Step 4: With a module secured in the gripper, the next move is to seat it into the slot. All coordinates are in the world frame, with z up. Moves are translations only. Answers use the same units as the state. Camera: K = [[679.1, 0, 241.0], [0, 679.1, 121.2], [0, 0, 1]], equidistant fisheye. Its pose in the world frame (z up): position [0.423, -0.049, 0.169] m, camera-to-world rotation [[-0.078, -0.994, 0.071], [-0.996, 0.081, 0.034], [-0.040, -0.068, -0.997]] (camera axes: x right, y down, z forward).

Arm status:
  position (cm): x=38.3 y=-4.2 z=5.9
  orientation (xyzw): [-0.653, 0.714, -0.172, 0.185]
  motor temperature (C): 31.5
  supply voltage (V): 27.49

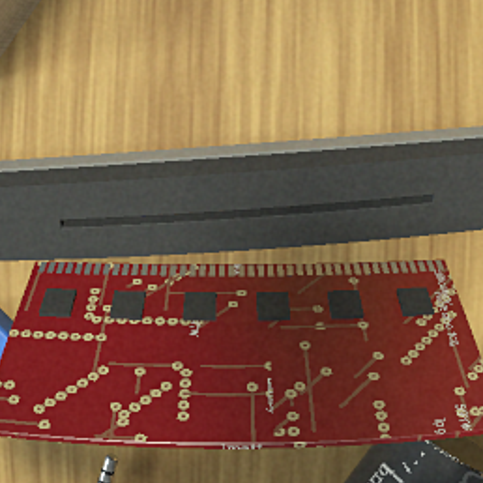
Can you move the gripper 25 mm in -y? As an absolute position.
x=38.3 y=-6.7 z=5.9
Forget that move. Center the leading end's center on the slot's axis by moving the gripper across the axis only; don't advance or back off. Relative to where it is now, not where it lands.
x=0.1 y=-0.1 z=0.0
